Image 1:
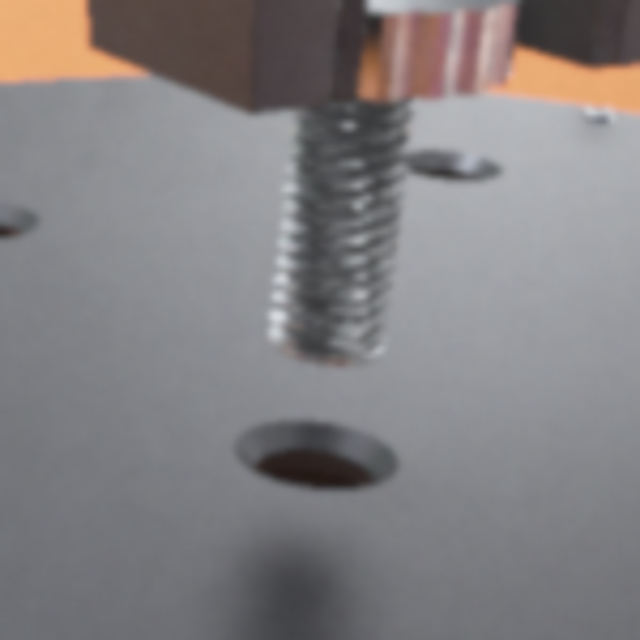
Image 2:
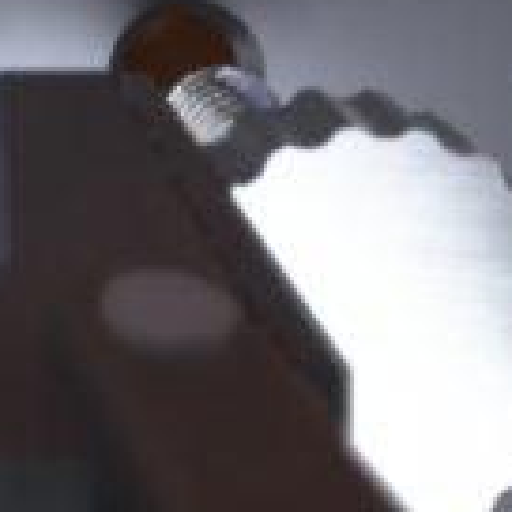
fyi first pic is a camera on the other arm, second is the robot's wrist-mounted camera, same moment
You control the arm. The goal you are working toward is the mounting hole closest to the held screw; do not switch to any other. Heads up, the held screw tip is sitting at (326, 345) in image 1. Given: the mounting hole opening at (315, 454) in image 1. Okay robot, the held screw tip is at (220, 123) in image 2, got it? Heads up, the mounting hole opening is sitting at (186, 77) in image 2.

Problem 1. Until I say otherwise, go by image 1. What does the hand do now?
It's lined up and straight, so guide it straight in.
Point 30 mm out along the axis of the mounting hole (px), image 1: (353, 118)
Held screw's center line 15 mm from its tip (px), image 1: (345, 175)
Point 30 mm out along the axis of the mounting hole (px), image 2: (308, 238)
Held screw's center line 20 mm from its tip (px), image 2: (309, 242)
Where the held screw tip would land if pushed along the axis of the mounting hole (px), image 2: (187, 79)
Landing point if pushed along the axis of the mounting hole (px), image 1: (314, 453)

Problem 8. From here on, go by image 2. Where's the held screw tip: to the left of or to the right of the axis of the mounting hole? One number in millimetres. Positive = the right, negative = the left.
0
